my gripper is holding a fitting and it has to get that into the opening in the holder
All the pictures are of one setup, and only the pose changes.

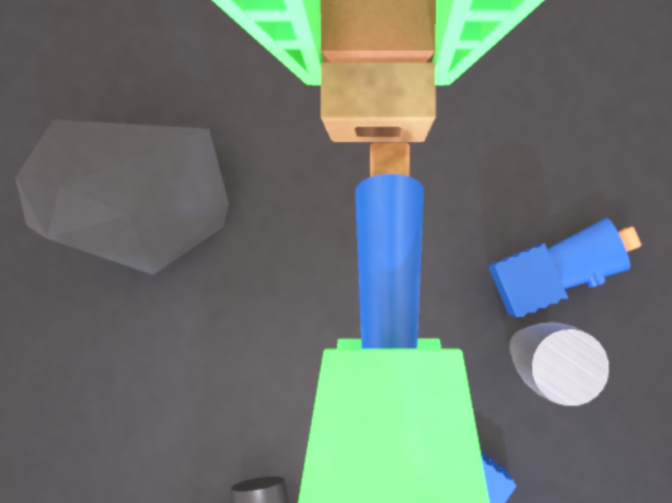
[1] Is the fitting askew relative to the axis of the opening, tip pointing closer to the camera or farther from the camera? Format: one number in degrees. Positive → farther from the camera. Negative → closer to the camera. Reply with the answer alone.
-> 9.8

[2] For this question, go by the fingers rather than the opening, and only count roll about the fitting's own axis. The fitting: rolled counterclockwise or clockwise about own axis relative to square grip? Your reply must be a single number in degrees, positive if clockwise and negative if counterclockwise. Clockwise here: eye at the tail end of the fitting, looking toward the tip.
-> 0.0

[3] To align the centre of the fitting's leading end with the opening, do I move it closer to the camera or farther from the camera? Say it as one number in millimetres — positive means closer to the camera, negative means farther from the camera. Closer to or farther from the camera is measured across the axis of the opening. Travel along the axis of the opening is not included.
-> 1.4
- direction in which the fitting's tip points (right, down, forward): [0.00, -0.99, 0.13]

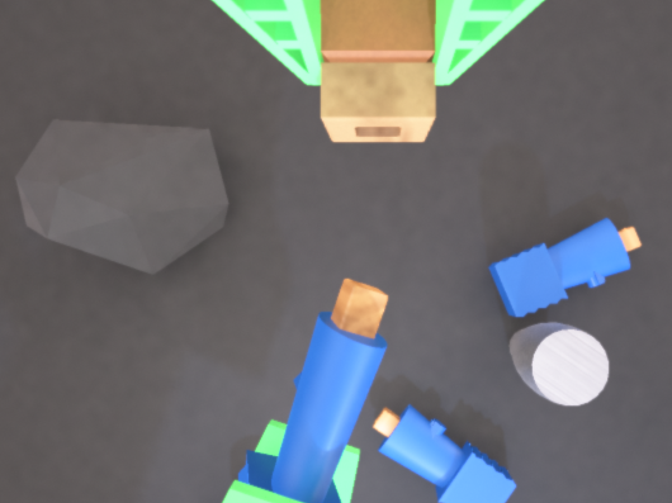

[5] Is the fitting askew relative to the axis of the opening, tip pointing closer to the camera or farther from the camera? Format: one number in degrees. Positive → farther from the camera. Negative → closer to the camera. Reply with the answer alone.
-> 0.4

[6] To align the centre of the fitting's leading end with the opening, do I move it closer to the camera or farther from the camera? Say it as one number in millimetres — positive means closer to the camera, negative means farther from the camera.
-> 0.2
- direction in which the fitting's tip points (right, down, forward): [0.33, -0.95, -0.03]

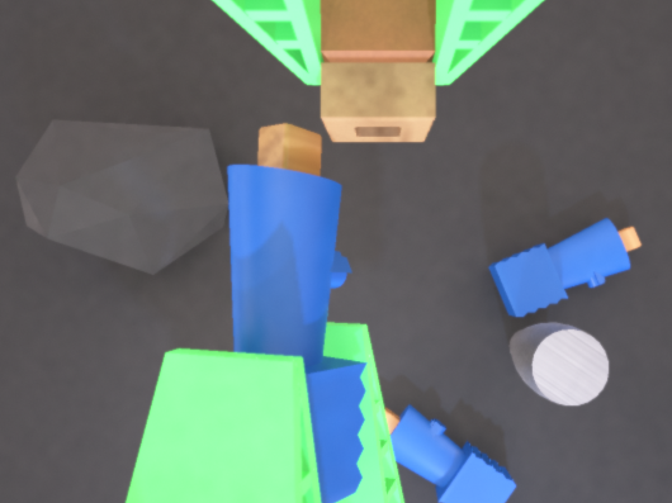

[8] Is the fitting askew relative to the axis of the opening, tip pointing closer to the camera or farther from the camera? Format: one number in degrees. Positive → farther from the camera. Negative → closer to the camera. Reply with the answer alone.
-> 3.4

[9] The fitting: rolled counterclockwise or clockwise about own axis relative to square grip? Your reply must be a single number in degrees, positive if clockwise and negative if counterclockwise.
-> -18.7

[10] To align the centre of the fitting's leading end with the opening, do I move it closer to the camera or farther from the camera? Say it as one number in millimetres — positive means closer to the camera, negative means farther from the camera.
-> -3.0
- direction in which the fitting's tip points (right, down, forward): [0.04, -1.00, 0.02]
